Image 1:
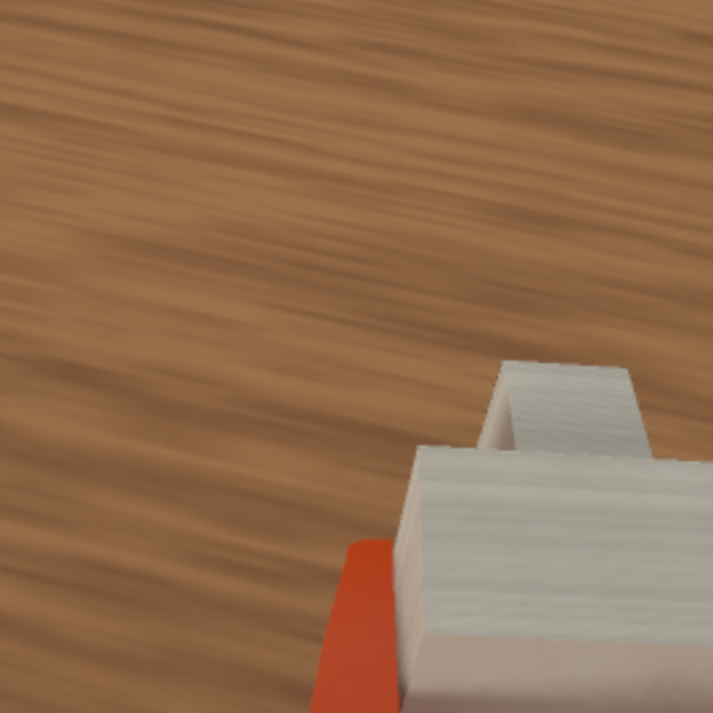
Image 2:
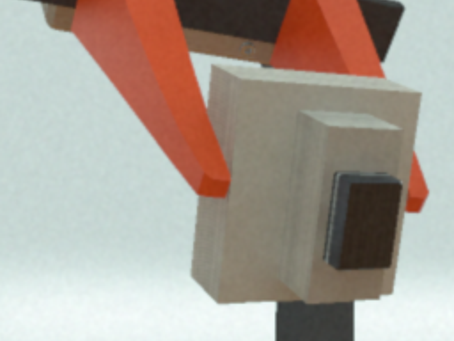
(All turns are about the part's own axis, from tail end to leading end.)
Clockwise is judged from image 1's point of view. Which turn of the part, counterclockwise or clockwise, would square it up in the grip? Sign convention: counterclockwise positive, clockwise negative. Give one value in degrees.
4
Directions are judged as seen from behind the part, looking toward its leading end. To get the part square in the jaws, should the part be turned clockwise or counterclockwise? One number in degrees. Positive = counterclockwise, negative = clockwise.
4
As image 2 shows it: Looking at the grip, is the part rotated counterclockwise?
yes
